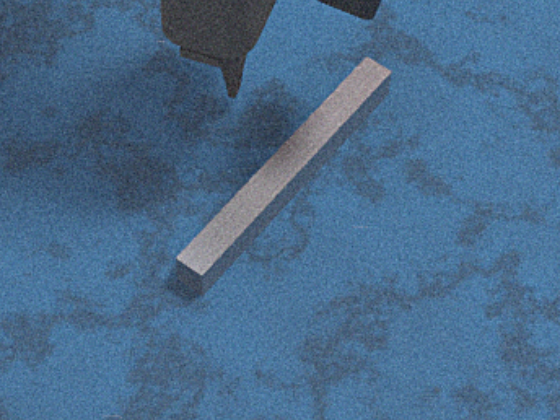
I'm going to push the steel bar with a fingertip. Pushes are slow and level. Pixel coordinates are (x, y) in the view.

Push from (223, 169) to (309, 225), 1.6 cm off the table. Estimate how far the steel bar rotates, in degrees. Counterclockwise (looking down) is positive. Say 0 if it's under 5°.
28

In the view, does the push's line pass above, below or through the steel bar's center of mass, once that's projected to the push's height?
Below it

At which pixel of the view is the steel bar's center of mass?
(287, 171)

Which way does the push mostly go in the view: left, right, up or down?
right
